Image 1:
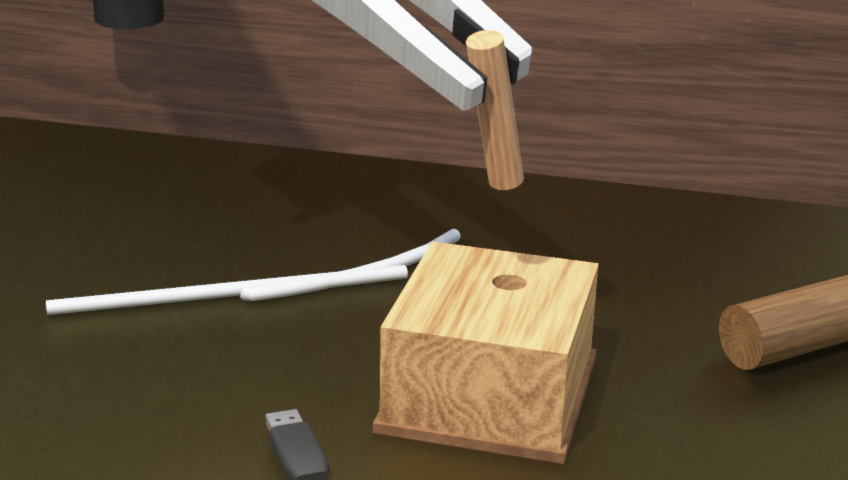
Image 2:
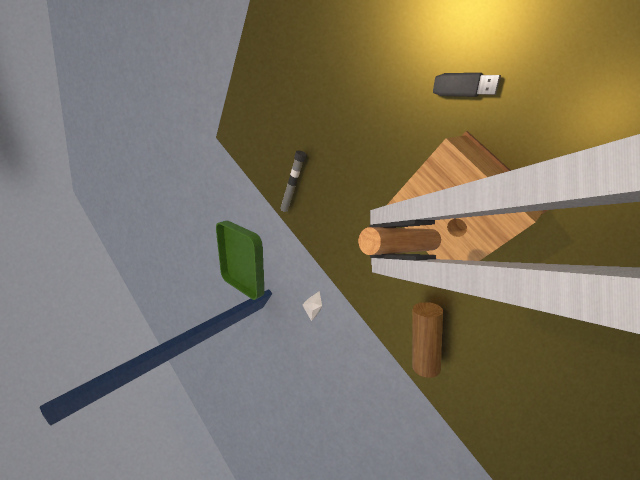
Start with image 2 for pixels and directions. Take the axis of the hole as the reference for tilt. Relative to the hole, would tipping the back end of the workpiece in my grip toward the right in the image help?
Yes
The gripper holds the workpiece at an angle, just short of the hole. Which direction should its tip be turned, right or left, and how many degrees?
Left, 7 degrees
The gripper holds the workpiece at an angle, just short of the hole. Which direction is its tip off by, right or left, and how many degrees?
Right, 7 degrees
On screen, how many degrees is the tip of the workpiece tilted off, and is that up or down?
14°, down
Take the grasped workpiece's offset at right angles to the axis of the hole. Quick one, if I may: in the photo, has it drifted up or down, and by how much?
Up, 4 mm
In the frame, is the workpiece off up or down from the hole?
up
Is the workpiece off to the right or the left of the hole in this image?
The left
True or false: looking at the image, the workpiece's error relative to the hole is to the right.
False
